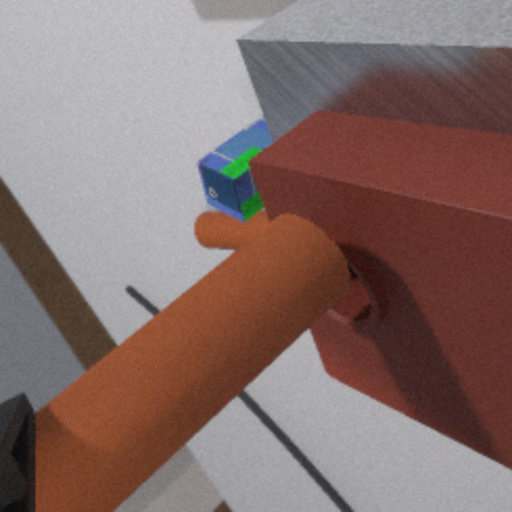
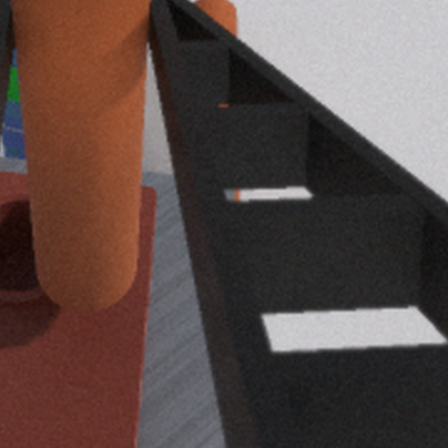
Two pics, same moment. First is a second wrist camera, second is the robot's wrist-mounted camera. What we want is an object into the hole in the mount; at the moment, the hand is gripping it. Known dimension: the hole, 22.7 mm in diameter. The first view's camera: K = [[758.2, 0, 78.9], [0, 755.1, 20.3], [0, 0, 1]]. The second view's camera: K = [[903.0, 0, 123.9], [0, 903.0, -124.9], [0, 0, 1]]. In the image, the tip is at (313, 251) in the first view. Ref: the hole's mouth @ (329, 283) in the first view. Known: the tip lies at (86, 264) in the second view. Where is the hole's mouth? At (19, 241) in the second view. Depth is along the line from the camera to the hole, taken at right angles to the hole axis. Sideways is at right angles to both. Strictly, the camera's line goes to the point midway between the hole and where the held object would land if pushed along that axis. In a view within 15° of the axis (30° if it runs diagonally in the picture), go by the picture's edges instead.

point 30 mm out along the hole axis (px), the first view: (249, 357)
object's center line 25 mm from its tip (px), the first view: (241, 314)
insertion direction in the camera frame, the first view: [0.78, -0.42, 0.45]
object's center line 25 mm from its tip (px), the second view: (85, 203)
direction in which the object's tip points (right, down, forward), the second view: [-0.02, 0.77, 0.63]
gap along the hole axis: 7.2 mm
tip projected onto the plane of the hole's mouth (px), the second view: (87, 280)
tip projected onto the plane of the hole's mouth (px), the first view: (333, 234)

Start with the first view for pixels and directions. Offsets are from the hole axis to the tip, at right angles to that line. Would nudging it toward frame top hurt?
Yes

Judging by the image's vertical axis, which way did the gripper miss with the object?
Up

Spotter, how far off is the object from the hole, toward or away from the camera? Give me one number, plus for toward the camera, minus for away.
+16.8 mm

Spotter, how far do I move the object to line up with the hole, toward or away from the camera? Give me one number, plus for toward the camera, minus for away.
-16.8 mm
